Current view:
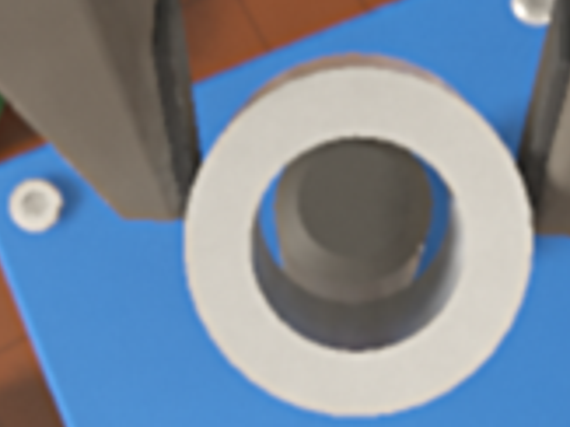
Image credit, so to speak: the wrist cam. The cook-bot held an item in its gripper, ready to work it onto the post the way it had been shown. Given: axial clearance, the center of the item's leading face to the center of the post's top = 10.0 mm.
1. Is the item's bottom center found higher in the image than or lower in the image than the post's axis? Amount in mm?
lower, 2.3 mm
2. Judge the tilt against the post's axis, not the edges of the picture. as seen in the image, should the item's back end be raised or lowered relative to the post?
it should be raised.
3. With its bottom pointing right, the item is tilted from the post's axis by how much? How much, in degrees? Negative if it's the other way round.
0
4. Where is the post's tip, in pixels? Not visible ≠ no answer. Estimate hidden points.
(353, 201)
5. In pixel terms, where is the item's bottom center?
(354, 208)
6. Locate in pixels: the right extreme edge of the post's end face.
(409, 200)
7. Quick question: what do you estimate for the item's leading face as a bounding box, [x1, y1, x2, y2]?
[203, 52, 505, 357]
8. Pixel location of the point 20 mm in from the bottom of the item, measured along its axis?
(357, 243)
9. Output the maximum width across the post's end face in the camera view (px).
113 px
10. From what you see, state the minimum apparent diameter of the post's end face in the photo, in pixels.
112 px
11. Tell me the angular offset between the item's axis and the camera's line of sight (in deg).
7°
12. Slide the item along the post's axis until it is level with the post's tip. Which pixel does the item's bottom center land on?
(352, 228)
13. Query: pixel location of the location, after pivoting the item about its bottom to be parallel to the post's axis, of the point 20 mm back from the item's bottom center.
(358, 158)
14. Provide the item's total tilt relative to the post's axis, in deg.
17°
